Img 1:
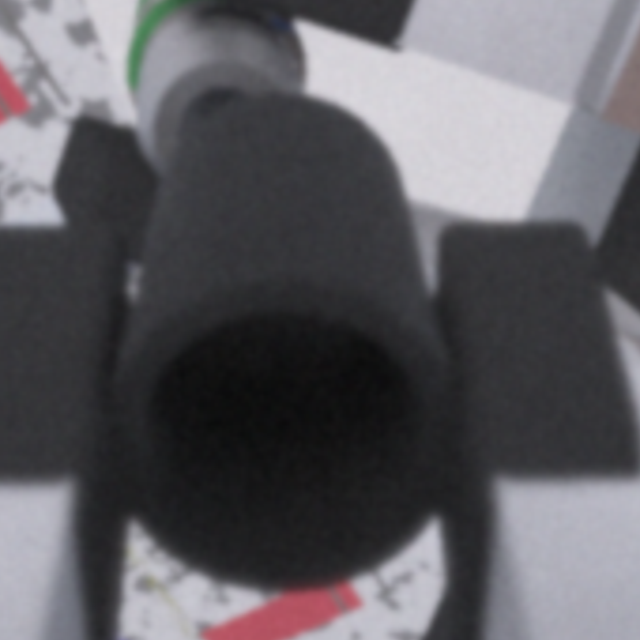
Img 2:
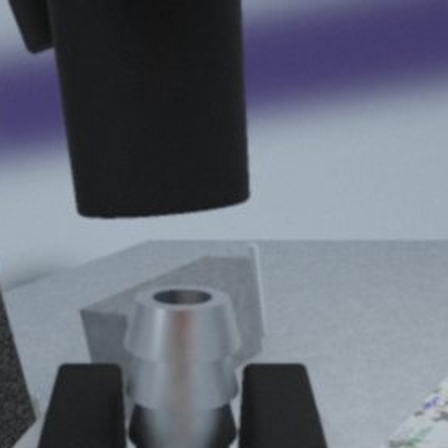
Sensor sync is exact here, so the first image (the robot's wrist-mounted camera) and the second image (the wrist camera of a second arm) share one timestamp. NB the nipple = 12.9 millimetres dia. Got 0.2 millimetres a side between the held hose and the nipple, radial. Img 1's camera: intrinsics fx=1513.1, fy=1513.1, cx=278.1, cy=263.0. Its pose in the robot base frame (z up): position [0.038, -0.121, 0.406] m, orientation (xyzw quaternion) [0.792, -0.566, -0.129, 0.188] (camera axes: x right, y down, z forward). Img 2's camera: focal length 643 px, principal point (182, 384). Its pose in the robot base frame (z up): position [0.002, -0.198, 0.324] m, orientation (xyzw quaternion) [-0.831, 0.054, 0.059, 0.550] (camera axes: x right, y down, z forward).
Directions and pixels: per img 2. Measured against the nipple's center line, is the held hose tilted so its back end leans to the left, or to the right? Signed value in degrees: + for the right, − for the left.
-5
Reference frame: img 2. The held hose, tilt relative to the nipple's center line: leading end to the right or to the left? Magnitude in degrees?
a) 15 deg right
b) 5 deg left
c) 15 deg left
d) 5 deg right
d
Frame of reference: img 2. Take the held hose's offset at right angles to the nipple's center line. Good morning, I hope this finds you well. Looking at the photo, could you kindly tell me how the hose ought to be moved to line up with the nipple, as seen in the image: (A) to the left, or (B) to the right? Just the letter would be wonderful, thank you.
B
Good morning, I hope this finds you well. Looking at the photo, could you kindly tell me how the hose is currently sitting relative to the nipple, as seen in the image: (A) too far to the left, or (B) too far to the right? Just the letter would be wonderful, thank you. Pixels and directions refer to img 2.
A
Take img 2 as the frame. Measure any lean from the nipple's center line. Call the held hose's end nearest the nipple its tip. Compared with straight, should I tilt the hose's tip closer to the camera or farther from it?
Farther from the camera.
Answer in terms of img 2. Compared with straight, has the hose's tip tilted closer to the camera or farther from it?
Closer to the camera.
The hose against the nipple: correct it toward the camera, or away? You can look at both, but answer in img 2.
away
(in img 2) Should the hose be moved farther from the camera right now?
Yes
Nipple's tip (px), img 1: (223, 131)
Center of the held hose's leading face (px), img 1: (281, 211)
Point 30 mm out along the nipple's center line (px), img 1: (239, 259)
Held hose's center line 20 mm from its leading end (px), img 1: (282, 339)
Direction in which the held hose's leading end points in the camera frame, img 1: [0.00, -0.37, 0.93]
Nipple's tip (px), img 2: (182, 296)
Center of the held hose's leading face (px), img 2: (163, 206)
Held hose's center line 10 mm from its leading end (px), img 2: (153, 90)
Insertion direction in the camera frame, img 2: [0.00, 0.92, 0.39]
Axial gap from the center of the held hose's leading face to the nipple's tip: 9.9 mm
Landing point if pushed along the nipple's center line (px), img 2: (164, 308)
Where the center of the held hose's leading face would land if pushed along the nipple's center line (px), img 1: (273, 173)
